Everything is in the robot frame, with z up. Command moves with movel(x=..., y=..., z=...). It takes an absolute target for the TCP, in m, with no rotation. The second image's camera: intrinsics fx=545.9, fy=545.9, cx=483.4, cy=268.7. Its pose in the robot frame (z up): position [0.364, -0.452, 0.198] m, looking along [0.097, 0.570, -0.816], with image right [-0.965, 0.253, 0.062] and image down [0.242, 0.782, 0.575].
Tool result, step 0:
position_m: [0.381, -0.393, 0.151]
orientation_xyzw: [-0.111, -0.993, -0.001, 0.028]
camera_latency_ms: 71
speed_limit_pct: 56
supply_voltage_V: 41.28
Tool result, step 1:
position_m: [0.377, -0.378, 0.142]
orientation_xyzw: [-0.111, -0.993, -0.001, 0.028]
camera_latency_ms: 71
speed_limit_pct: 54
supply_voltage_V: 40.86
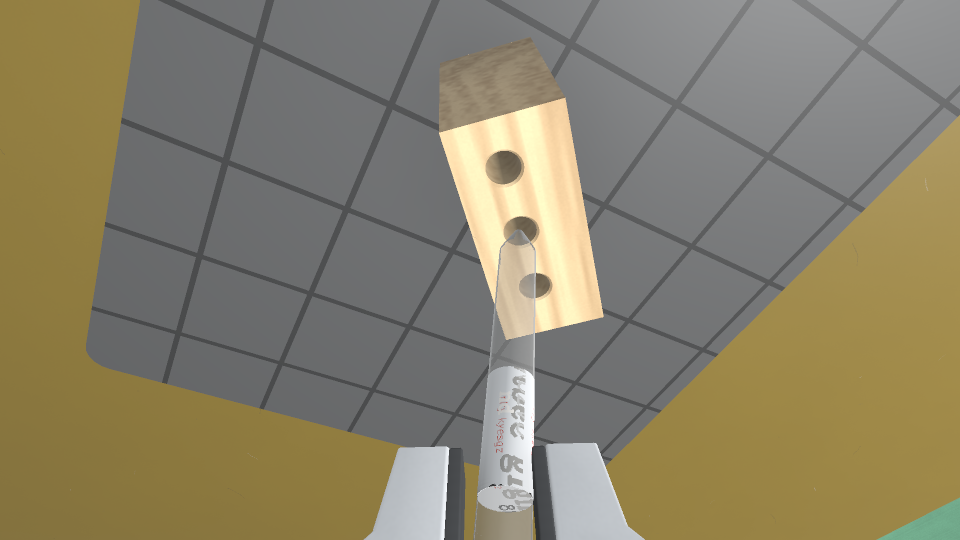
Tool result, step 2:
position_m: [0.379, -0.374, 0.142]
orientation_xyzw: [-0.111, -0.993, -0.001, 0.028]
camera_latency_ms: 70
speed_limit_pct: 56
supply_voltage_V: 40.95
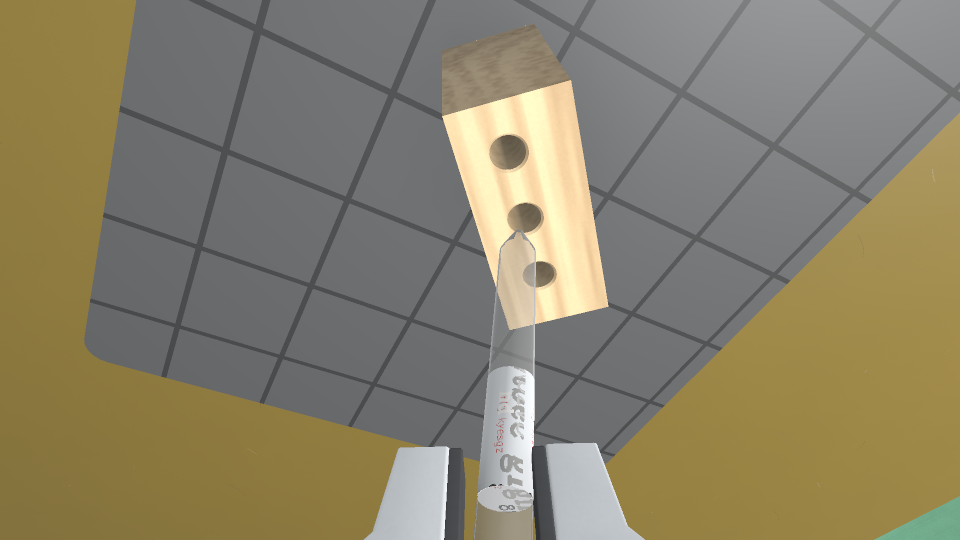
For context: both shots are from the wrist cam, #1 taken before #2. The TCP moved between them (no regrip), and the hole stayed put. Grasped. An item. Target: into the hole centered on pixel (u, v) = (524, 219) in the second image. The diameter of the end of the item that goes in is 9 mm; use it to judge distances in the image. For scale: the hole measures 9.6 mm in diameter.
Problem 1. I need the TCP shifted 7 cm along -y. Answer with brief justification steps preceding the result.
Now at [0.379, -0.374, 0.142]
Move by [0.000, -0.070, 0.000]
x: 0.379 + 0.000 = 0.379
y: -0.374 - 0.070 = -0.444
z: 0.142 + 0.000 = 0.142
Answer: movel(x=0.379, y=-0.444, z=0.142)
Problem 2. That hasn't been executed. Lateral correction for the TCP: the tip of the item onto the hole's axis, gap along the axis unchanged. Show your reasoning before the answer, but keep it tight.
Now at [0.379, -0.374, 0.142]
Move by [-0.002, 0.005, 0.000]
x: 0.379 - 0.002 = 0.377
y: -0.374 + 0.005 = -0.369
z: 0.142 + 0.000 = 0.142
Answer: movel(x=0.377, y=-0.369, z=0.142)
